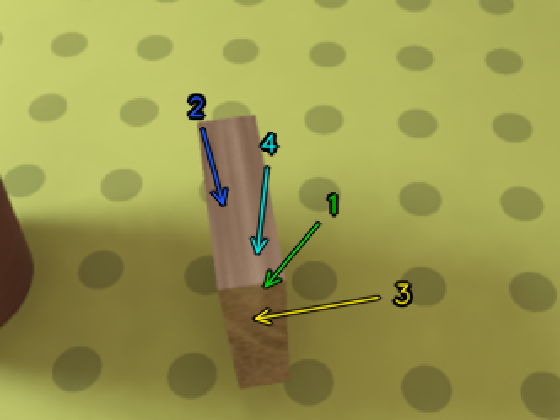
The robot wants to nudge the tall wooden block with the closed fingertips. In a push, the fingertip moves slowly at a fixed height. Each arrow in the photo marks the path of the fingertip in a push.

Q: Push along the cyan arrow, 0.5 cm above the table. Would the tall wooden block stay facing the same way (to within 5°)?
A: Yes.

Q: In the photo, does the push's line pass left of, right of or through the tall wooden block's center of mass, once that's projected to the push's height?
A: Through it

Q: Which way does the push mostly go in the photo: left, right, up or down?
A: down

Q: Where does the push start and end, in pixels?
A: From (267, 167) to (257, 252)
